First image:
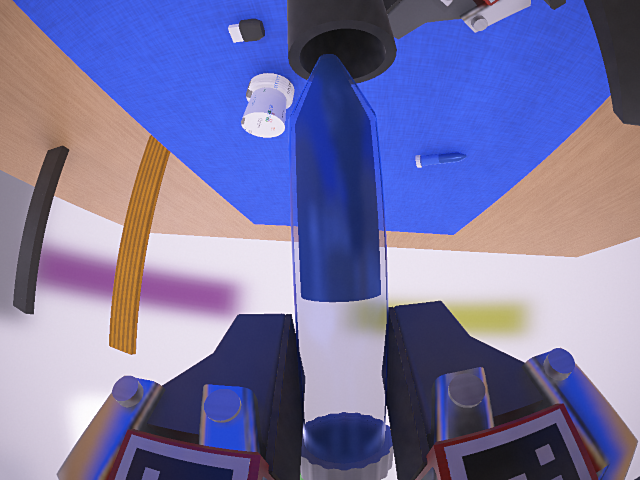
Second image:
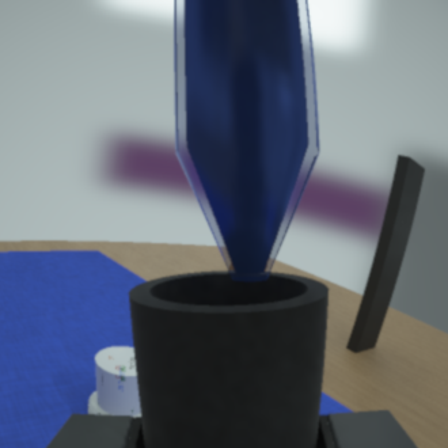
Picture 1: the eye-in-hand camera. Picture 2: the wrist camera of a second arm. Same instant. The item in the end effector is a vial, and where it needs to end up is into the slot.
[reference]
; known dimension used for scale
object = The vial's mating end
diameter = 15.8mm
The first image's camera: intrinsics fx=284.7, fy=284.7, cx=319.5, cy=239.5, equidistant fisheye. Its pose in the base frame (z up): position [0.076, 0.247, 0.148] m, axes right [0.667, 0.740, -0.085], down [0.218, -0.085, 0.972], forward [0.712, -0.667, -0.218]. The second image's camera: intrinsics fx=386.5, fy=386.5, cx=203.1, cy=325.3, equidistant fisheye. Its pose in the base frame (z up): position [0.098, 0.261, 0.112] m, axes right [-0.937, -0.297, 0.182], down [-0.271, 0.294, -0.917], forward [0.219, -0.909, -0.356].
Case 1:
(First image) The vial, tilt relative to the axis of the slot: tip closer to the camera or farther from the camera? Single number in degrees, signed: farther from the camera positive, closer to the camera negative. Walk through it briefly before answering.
If it were straight, the vial would be seen about 51° from end-on
It's seen about 52° from end-on
Its tail end leans 52 - 51 = 1° farther from the camera, so its tip points closer to the camera
Answer: -1

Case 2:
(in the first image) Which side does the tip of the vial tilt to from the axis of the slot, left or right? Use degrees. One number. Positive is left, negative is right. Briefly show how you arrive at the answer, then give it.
Tip at (328, 59)
50 mm back along its center line: (341, 324)
If it were straight, that would be at (350, 325)
The difference has a component of 8.9 px left
At about 5.91 px/mm, that's 8.9 / 5.91 = 1.5 mm
Its tail end leans asin(1.5 / 50) = 2° that way, so its tip points right
Answer: -2
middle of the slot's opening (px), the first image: (343, 57)
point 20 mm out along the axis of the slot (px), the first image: (354, 146)
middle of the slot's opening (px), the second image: (228, 286)
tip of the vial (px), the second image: (249, 278)
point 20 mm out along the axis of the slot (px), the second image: (222, 102)
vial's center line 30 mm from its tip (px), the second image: (242, 28)
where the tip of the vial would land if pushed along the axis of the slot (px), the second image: (249, 282)
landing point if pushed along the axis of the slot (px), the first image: (328, 58)

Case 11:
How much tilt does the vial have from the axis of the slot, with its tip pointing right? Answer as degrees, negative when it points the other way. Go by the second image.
-1

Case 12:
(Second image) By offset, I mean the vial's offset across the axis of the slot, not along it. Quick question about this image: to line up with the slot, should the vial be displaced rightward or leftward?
It should be displaced leftward.

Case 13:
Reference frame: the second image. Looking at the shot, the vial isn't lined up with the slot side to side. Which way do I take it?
Left
